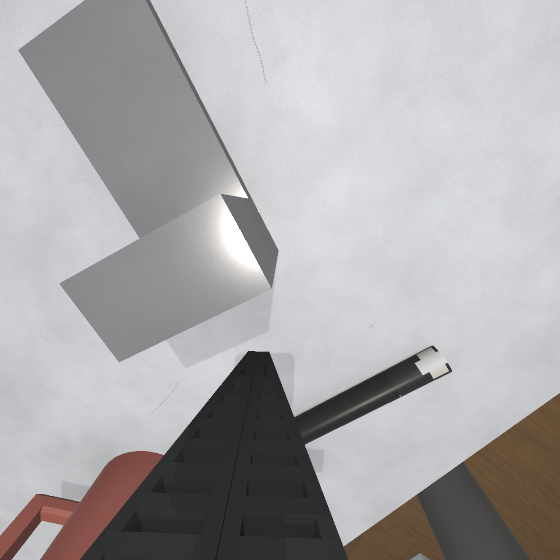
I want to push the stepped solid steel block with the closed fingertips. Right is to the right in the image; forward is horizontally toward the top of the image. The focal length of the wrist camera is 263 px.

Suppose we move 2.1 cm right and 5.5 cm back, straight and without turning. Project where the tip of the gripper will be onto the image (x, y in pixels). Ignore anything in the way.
(306, 474)

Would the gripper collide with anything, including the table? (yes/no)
no
